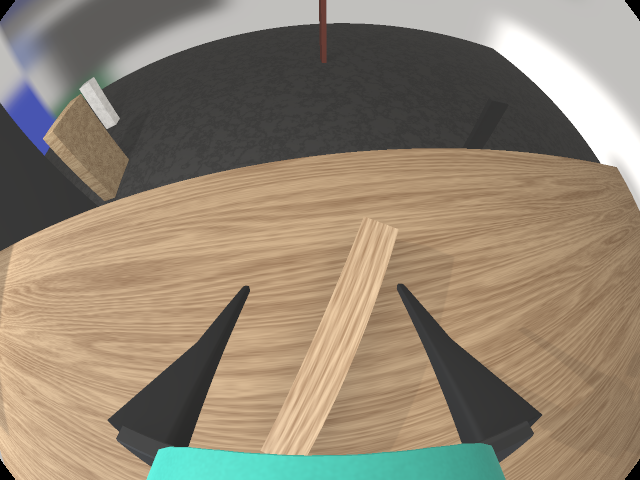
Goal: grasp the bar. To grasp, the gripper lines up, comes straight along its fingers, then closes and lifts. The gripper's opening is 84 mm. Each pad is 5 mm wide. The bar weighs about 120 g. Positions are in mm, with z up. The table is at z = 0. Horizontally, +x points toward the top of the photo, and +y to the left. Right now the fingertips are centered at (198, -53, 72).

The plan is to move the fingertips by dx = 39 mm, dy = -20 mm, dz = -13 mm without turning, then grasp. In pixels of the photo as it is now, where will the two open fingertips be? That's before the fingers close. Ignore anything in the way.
(289, 236) and (411, 235)

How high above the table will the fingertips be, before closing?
59 mm

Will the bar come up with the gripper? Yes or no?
No
